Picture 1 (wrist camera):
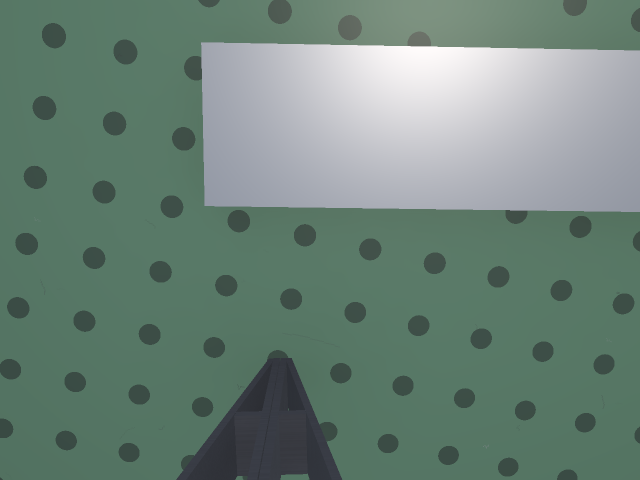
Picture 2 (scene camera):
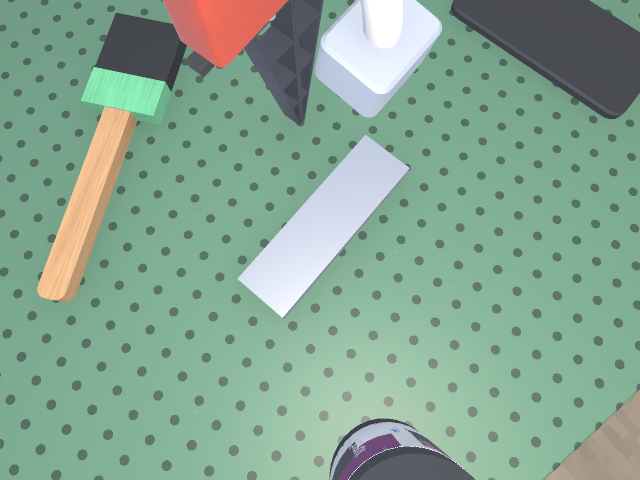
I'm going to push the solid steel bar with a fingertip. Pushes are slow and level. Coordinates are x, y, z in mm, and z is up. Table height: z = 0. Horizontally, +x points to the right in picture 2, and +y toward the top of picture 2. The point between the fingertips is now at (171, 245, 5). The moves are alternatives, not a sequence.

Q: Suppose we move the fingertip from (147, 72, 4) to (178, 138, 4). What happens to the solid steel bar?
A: It slides along with almost no turn.

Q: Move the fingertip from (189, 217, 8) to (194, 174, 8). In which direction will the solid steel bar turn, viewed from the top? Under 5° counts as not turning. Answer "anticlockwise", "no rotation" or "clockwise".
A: clockwise

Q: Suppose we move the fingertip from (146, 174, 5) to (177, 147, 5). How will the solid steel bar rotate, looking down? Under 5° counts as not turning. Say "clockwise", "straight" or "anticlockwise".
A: anticlockwise

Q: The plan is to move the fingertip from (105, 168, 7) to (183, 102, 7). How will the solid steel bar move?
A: It slides, and turns counterclockwise by about 40° (seen from above).

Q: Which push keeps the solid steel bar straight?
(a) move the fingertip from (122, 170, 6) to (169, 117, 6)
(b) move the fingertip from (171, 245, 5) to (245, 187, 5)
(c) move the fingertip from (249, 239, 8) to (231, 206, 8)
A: (c)

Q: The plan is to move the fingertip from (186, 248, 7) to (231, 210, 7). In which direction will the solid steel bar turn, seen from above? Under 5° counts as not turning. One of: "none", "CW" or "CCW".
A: CW

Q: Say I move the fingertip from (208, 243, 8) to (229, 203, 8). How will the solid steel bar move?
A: It slides, and turns clockwise by about 20° (seen from above).

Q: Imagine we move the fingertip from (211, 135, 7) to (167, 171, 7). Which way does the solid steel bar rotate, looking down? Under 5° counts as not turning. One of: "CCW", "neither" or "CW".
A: CW

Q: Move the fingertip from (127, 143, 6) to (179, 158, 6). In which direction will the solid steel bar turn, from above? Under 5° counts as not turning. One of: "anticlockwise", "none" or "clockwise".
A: anticlockwise

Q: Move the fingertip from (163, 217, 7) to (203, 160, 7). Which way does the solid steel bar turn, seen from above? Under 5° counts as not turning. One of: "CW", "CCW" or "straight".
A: CW

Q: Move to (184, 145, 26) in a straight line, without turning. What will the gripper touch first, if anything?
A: Nothing

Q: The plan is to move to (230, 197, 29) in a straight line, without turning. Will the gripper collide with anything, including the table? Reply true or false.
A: false

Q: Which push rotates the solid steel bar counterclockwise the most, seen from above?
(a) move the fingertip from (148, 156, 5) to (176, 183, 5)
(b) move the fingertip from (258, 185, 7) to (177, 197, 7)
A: (b)
